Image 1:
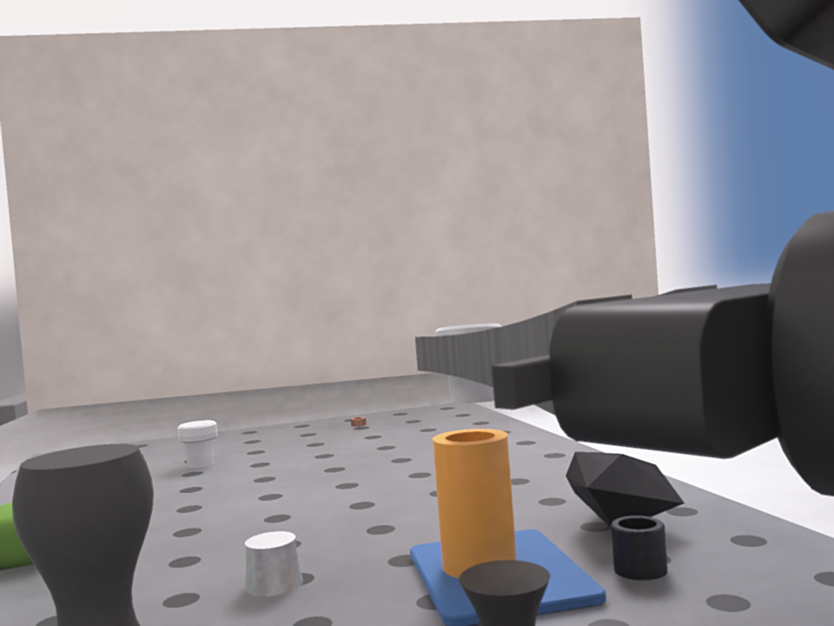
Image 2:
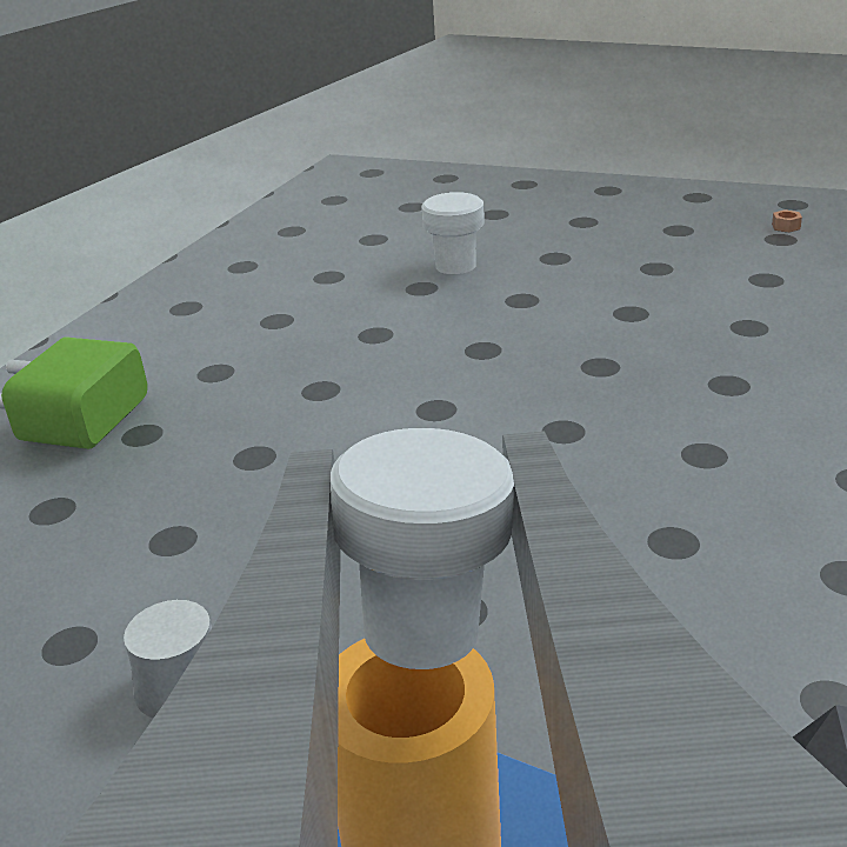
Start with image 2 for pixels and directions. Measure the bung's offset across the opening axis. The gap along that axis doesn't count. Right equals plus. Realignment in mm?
-3 mm
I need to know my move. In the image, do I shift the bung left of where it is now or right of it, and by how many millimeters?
Left of it, 3 mm
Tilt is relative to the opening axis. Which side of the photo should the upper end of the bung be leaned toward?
The left.
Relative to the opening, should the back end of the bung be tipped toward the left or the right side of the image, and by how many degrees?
Toward the left side, 5 degrees
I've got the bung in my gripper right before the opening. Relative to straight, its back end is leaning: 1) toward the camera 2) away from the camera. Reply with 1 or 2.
2
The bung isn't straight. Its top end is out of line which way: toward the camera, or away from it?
away
